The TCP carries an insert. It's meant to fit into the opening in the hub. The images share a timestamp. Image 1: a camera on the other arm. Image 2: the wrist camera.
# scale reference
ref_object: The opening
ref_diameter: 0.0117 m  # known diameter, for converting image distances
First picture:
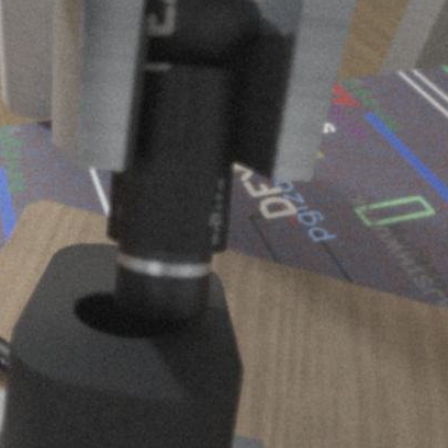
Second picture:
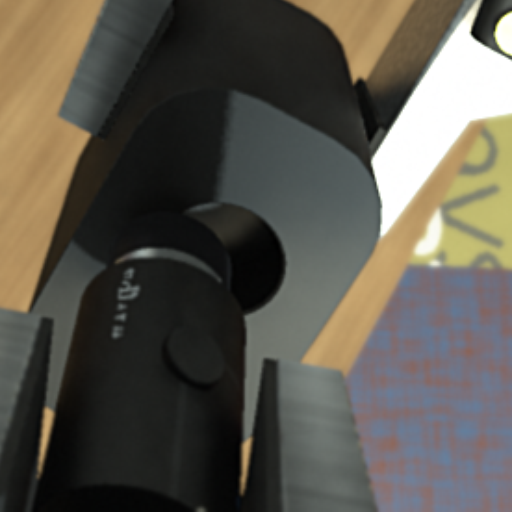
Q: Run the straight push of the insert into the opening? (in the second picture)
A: No. Tilt the insert's back end 8.0° nearer to the camera, pivoting on its leading end. Move the insert 5 mm to the right. Then push it straight in.
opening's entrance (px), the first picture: (122, 313)
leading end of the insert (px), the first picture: (160, 305)
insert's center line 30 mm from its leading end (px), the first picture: (180, 60)
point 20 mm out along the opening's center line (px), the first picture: (143, 150)
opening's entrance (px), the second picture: (220, 260)
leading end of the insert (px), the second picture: (169, 259)
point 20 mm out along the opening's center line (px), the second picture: (214, 422)
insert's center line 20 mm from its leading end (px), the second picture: (144, 450)
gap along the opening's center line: 1 mm
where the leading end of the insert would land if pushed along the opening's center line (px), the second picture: (170, 253)
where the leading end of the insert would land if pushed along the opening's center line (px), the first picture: (159, 312)
